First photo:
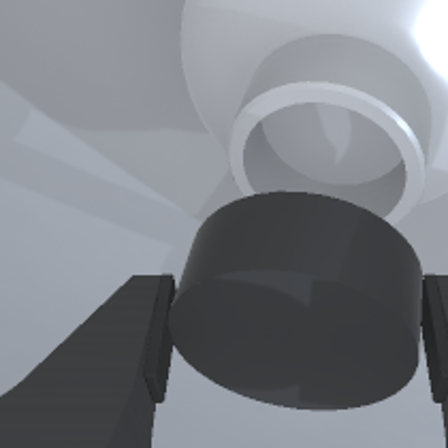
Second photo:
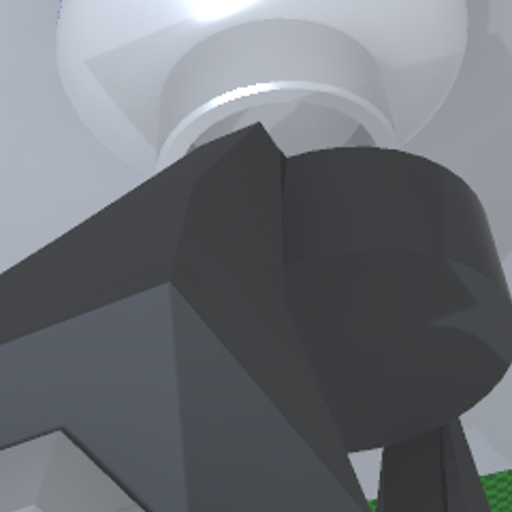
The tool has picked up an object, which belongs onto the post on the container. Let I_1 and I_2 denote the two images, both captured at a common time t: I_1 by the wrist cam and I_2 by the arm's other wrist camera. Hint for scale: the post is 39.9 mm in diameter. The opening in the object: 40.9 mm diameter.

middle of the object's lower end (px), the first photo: (305, 276)
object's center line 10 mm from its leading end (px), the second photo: (346, 315)
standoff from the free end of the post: 19.9 mm
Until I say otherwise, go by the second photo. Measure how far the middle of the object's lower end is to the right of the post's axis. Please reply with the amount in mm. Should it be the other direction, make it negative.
7.3
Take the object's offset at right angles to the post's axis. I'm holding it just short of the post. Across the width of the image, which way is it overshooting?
To the right.
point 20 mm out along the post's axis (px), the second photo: (291, 279)
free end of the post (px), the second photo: (281, 174)
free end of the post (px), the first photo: (323, 173)
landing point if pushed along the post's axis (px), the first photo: (324, 204)
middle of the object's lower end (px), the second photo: (339, 255)
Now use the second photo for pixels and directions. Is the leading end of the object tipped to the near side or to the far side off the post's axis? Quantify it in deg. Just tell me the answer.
2.6° to the far side
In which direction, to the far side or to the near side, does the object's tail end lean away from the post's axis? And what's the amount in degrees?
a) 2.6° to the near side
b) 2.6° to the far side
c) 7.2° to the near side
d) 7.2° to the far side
a
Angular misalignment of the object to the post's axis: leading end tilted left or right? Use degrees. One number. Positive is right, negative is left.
1.2
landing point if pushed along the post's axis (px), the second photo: (323, 152)
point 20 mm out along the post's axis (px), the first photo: (303, 248)
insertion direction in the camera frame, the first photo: [0.20, -0.80, 0.56]
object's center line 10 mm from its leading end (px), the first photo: (297, 319)
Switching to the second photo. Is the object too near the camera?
Yes
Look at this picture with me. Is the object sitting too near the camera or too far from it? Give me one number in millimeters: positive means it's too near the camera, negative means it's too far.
+3.6 mm
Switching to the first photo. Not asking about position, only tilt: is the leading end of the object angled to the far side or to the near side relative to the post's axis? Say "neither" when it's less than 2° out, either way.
neither
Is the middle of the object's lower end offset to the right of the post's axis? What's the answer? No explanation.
yes
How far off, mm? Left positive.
-1.7 mm
